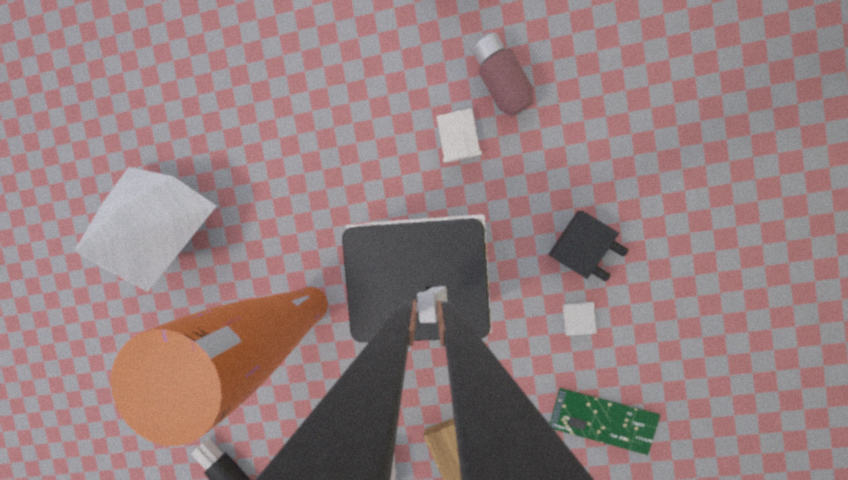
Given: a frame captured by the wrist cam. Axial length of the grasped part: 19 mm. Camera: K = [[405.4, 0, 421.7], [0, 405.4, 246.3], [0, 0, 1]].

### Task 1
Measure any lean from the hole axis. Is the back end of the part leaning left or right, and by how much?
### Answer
Left, 11°
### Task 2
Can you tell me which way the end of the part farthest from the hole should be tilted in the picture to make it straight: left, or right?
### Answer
Right
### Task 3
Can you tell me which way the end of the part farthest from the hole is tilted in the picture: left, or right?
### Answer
Left
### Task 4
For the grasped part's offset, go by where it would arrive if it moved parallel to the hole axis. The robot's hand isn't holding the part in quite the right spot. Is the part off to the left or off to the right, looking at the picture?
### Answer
It's off to the right.
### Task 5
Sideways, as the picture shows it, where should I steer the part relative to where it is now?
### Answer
Further left
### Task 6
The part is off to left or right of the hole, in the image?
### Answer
Right
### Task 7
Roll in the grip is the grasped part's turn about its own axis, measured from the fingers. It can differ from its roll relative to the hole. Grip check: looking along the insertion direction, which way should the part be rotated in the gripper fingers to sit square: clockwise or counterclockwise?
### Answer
Clockwise
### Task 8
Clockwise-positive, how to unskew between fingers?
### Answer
+6°
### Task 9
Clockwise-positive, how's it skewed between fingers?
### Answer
-6°
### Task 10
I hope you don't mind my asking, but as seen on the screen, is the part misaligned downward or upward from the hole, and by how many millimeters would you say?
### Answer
Upward, 2.8 mm
